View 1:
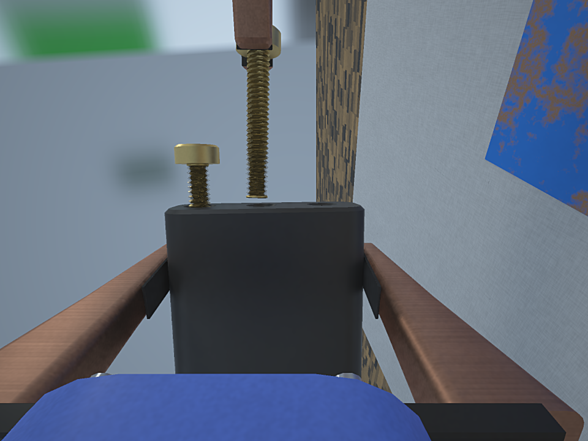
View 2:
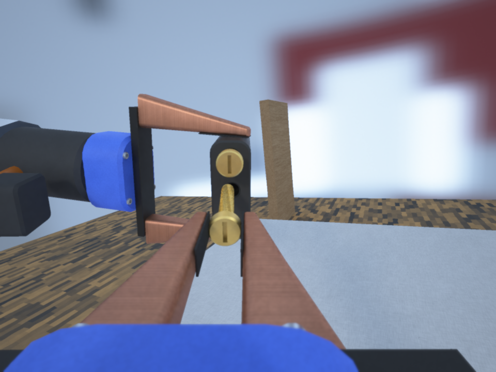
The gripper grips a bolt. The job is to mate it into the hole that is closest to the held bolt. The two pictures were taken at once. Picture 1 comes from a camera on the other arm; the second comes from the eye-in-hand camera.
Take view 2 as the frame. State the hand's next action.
Swing the bolt's rear end 3 degrees left, pivoting on its tip. Move the bolt 3 mm right and 1 mm away from the camera. Then slide it straight in.
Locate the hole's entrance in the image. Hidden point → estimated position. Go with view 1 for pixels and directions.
[261, 205]
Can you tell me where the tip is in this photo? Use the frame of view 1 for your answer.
[256, 197]
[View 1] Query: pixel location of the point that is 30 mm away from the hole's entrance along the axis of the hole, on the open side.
[259, 119]
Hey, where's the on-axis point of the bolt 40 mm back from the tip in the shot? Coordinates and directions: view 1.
[258, 80]
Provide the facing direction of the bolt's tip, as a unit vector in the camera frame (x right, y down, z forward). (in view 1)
[-0.02, 1.00, 0.10]
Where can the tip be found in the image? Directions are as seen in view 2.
[227, 189]
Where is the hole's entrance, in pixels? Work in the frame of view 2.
[232, 190]
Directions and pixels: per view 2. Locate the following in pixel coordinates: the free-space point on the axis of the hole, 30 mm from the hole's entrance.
[229, 207]
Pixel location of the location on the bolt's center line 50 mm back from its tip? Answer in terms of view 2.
[225, 226]
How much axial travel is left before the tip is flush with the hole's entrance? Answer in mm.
3 mm
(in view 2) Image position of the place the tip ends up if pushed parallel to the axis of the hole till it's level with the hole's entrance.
[228, 188]
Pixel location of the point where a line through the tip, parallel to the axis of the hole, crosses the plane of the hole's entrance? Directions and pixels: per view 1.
[257, 205]
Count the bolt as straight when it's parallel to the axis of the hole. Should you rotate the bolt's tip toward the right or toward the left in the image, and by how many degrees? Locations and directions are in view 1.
Toward the right, 2°
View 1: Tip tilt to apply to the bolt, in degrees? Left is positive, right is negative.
-2°
